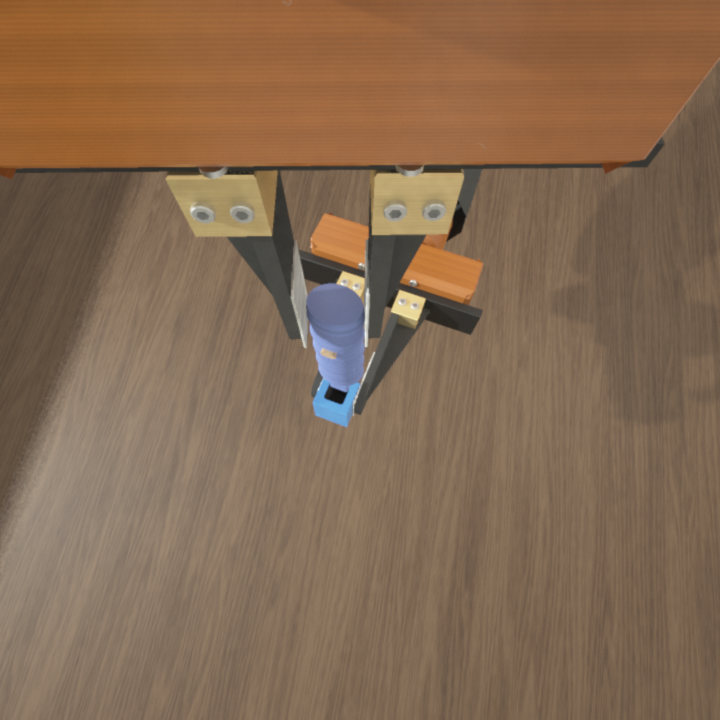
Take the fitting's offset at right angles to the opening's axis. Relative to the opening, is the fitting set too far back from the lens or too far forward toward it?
Too far back from the lens, 2 mm.
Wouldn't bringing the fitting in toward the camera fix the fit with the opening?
Yes
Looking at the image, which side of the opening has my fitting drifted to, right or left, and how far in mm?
Right, 3 mm
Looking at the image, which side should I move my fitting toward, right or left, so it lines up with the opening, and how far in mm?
Left, 3 mm
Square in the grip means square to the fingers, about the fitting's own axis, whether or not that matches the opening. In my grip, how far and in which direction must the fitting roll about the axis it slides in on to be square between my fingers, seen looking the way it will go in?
23° counterclockwise
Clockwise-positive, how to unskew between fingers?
-23°
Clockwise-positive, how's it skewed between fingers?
+23°
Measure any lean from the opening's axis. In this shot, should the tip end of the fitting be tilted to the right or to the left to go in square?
It should be tilted to the left.
